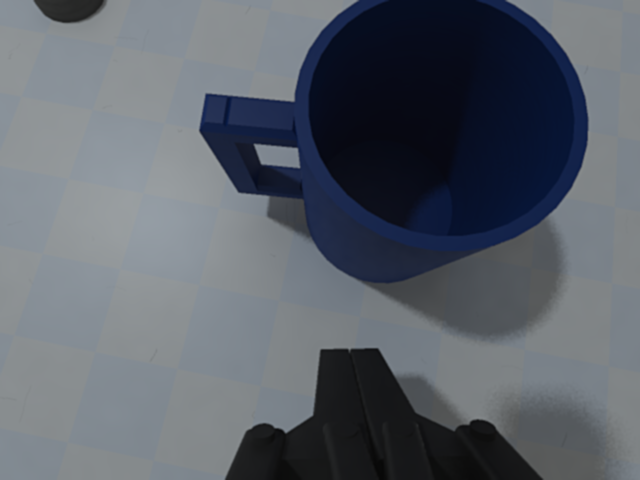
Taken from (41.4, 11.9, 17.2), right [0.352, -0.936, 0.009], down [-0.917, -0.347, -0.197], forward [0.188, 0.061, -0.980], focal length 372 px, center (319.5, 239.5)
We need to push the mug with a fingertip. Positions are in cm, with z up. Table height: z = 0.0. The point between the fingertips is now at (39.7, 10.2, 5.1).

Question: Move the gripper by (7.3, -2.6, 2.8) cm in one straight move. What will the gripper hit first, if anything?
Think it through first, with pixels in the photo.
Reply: Path of the gripper's tip: (349, 384) to (543, 171)
Height above the table: 5.1 cm to 7.9 cm
After 3.4 cm, a finger hits the mug at (432, 264).
Answer: The mug

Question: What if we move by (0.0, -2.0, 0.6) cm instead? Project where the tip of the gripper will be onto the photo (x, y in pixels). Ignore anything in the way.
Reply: (417, 414)

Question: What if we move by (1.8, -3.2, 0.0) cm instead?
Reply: (464, 364)

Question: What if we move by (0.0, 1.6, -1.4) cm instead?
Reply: (304, 359)

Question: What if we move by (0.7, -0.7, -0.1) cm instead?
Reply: (377, 368)

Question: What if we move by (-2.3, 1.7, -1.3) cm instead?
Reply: (274, 426)

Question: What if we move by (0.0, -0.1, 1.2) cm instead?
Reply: (357, 393)
